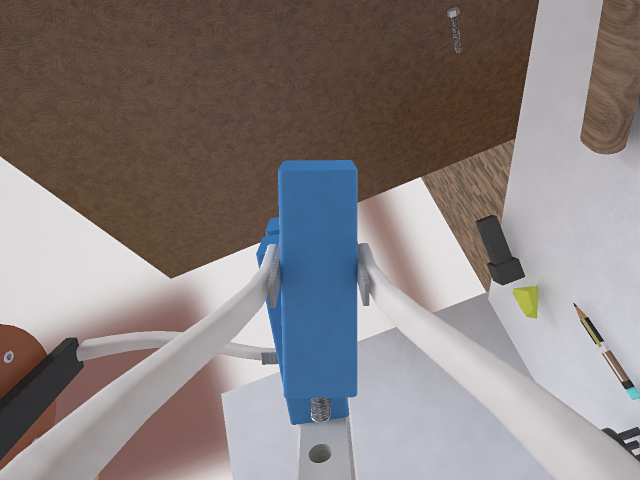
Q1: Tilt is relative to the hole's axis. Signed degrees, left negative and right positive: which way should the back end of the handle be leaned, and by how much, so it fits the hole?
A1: -9°
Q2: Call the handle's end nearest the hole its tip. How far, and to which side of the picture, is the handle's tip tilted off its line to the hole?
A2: 9° to the left
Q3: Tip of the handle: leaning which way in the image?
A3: Left
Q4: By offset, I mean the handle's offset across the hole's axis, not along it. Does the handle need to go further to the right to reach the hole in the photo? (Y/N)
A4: N
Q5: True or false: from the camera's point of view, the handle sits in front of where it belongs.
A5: False
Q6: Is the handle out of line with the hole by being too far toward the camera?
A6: No
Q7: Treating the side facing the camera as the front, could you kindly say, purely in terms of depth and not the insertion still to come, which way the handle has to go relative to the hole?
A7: Toward the front
